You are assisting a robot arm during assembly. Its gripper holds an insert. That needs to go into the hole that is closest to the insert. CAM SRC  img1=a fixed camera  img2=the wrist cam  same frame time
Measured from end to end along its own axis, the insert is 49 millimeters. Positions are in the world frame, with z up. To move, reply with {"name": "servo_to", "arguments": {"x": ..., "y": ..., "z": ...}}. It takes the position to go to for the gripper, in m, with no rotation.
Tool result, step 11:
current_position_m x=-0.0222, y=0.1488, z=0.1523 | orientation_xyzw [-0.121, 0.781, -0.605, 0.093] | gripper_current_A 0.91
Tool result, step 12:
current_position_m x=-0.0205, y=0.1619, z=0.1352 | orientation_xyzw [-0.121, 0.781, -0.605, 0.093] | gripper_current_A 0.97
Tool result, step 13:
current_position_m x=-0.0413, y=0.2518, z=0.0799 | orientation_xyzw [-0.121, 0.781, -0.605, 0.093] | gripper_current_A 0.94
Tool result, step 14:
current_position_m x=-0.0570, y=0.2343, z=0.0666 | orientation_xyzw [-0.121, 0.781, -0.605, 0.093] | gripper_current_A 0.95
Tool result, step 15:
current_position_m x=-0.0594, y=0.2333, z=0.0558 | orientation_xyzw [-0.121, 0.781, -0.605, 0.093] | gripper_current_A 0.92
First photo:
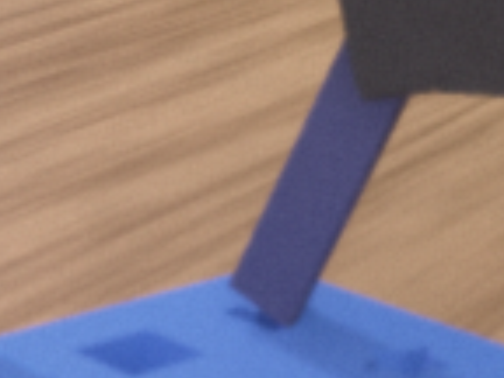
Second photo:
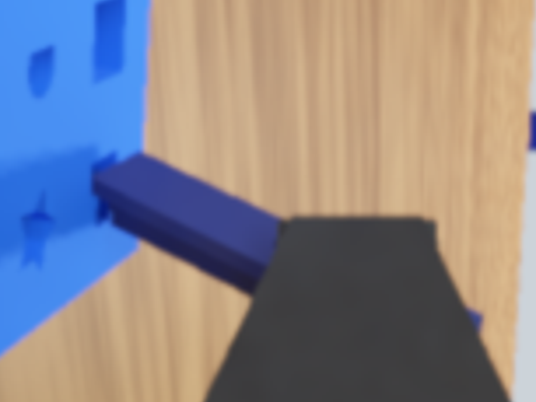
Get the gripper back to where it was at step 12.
{"name": "servo_to", "arguments": {"x": -0.0205, "y": 0.1619, "z": 0.1352}}
